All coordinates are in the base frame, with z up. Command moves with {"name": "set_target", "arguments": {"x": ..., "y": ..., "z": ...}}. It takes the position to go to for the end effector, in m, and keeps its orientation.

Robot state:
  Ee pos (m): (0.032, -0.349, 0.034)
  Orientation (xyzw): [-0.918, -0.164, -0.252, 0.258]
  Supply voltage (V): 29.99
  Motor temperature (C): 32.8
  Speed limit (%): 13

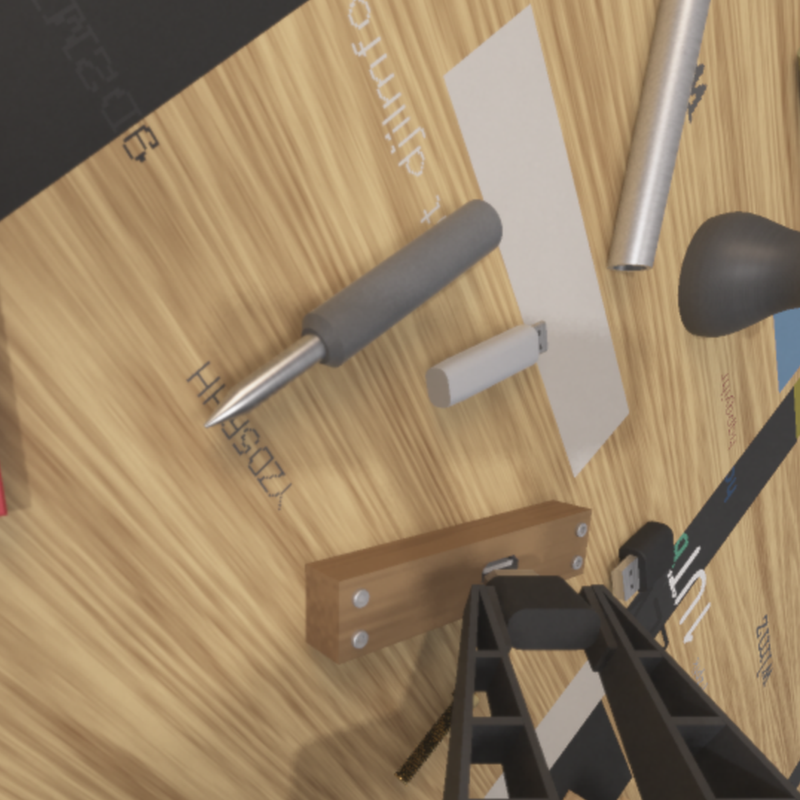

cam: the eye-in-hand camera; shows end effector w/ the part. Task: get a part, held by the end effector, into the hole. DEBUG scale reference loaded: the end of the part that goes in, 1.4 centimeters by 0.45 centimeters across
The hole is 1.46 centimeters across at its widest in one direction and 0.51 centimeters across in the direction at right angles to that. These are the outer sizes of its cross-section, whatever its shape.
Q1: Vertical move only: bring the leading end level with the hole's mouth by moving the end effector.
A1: {"name": "set_target", "arguments": {"x": 0.032, "y": -0.349, "z": 0.028}}
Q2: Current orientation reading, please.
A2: [-0.918, -0.164, -0.252, 0.258]
